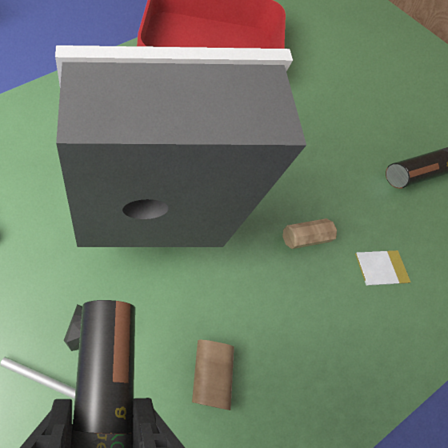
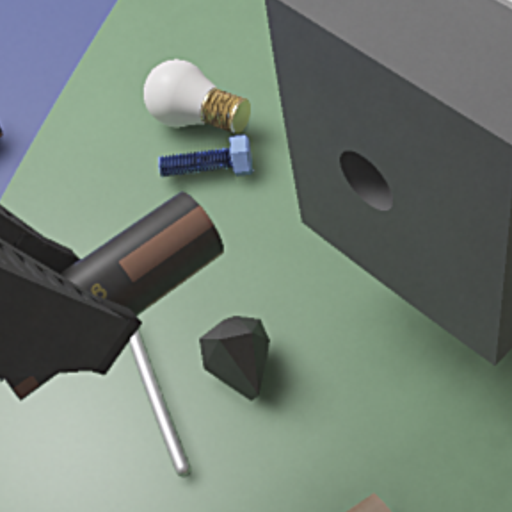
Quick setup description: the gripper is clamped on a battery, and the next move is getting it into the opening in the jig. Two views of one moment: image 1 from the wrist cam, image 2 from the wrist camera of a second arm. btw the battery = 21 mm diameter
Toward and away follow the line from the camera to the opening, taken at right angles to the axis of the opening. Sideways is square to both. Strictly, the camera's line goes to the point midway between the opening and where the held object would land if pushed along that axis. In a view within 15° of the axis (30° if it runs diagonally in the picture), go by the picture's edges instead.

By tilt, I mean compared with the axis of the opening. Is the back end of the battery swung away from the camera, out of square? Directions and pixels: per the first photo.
No
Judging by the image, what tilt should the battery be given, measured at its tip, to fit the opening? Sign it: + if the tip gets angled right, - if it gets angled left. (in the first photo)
-3°
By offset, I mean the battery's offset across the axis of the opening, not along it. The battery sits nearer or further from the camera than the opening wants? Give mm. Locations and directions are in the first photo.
Nearer, 12 mm.
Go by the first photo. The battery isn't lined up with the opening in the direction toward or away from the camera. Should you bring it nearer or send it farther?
Farther
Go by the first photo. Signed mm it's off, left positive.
17 mm
